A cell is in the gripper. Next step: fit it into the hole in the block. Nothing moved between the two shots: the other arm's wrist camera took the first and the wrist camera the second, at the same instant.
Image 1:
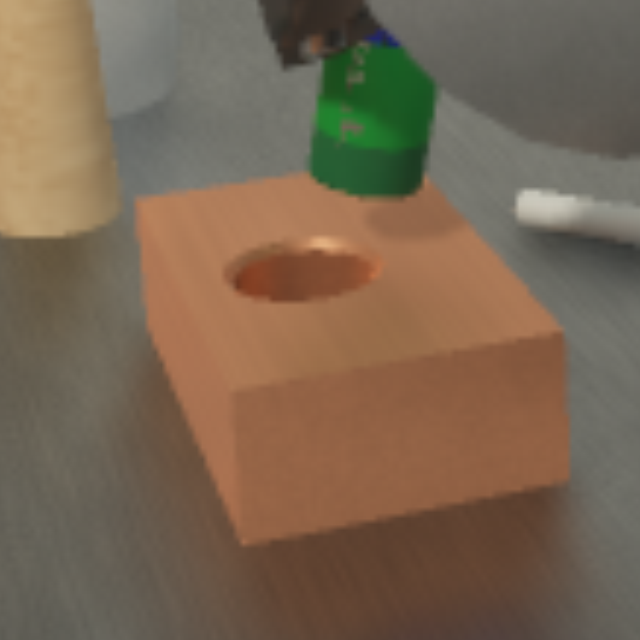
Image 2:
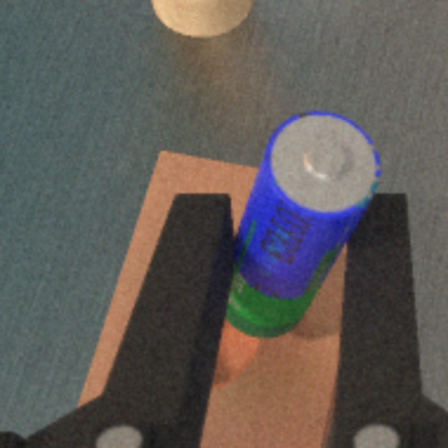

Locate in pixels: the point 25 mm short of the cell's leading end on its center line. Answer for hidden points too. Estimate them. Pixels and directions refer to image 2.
[289, 237]
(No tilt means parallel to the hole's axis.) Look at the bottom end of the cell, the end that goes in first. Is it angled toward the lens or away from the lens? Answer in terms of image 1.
away
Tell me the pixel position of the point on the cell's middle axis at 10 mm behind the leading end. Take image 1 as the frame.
[376, 101]
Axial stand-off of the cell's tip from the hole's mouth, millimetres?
8.4 mm
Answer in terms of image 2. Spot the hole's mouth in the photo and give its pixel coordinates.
[198, 335]
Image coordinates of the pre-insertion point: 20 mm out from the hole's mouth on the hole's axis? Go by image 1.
[292, 110]
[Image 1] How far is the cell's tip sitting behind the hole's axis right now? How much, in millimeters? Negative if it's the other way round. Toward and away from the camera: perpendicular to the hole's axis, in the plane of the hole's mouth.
7.1
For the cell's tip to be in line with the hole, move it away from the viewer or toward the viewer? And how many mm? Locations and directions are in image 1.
7.1 mm toward
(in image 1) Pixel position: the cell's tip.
[364, 177]
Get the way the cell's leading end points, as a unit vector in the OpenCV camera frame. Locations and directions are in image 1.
[-0.15, 0.95, 0.26]
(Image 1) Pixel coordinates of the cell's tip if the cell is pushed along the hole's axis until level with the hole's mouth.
[368, 241]
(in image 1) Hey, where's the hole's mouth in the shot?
[303, 268]
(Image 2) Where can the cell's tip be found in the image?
[263, 295]
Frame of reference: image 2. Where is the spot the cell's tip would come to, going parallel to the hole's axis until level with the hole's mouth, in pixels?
[264, 317]
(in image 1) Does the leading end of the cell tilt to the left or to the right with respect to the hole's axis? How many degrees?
12 degrees left
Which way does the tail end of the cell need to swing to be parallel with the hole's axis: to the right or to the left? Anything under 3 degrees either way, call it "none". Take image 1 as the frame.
left
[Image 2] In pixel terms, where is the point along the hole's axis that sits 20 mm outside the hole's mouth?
[189, 279]
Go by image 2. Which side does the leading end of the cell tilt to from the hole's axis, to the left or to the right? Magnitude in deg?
9 degrees left
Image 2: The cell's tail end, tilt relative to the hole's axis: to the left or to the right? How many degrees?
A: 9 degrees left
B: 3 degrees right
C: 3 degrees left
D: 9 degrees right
D
